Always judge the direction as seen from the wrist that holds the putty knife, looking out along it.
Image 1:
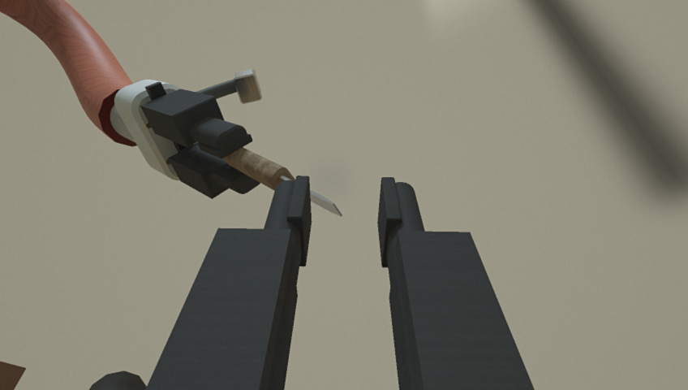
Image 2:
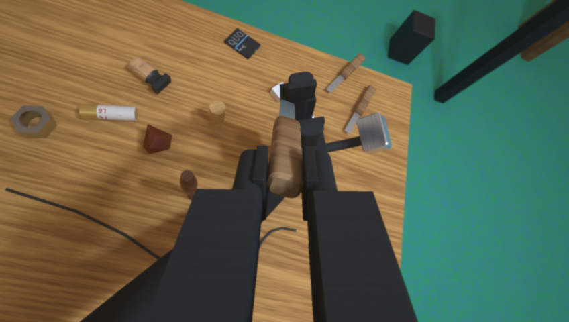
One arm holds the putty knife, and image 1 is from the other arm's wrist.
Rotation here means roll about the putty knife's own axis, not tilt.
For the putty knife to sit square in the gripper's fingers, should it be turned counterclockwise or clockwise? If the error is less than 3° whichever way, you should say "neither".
Counterclockwise
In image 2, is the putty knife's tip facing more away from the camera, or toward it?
Away
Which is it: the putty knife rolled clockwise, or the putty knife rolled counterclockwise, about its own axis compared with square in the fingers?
Clockwise
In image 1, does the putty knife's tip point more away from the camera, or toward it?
Toward
